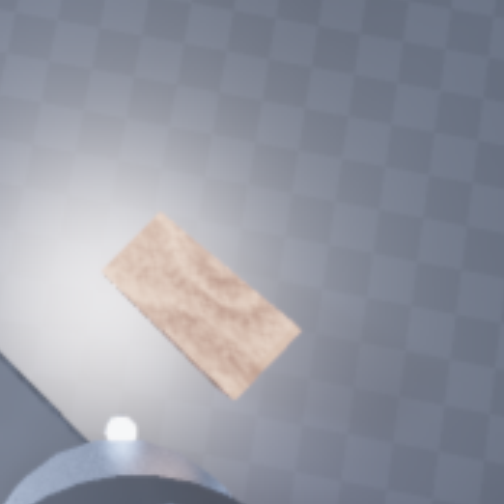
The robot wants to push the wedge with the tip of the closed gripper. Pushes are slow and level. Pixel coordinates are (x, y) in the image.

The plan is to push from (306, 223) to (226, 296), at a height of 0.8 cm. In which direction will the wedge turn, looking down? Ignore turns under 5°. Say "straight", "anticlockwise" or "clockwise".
straight
